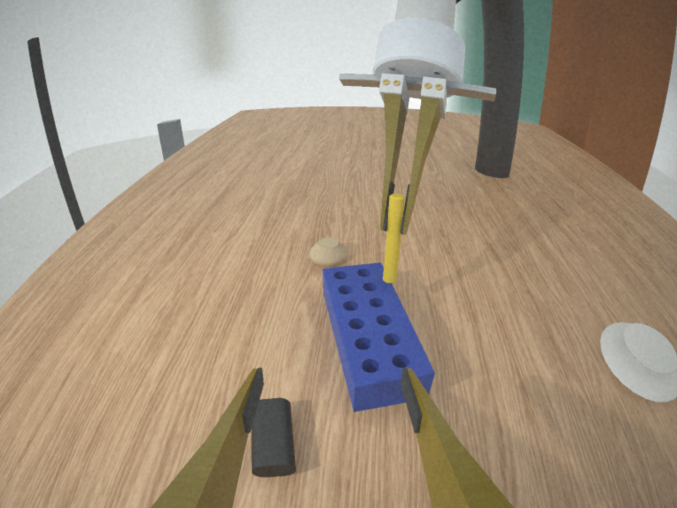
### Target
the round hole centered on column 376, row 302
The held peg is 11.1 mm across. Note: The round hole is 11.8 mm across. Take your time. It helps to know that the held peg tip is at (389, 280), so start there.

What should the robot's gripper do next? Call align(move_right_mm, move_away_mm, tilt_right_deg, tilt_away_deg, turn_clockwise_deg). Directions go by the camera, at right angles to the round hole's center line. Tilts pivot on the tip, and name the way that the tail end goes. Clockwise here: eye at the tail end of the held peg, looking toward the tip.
align(-8.8, -23.2, -1, -5, 0)
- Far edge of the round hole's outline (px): (377, 297)
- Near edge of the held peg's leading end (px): (389, 283)
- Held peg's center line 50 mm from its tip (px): (394, 223)
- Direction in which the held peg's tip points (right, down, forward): [-0.01, 0.82, 0.57]
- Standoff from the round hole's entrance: 5 mm
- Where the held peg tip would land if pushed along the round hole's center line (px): (389, 285)
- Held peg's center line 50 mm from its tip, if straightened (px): (394, 225)
